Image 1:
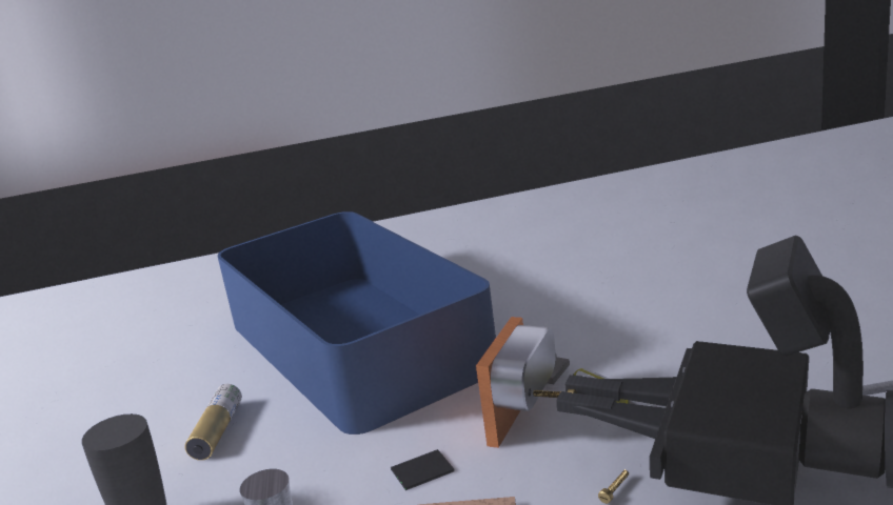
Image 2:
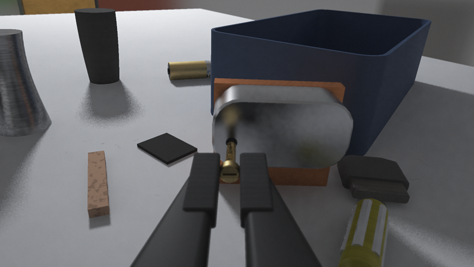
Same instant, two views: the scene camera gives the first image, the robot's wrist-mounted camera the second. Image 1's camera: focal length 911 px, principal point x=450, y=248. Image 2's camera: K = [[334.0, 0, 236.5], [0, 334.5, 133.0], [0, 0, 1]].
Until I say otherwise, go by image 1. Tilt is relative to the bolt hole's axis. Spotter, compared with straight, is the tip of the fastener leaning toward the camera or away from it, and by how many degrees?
Away from the camera, 3°
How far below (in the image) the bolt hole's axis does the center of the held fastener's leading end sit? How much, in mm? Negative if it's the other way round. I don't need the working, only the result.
0.0
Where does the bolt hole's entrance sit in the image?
x=529, y=392
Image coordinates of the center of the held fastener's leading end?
x=534, y=393
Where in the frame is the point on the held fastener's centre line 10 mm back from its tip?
x=549, y=394
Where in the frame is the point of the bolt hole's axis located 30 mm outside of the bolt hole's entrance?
x=578, y=398
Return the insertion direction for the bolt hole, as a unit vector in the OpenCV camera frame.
[-0.91, -0.04, 0.40]
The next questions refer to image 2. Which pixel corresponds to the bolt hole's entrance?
x=231, y=142
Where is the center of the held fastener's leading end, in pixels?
x=231, y=145
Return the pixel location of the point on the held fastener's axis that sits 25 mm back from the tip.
x=229, y=173
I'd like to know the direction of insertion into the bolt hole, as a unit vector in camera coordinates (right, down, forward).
[-0.01, -0.44, 0.90]
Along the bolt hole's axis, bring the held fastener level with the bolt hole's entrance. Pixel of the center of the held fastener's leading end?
x=231, y=142
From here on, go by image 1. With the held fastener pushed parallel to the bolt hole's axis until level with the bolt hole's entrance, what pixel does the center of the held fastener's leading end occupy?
x=529, y=392
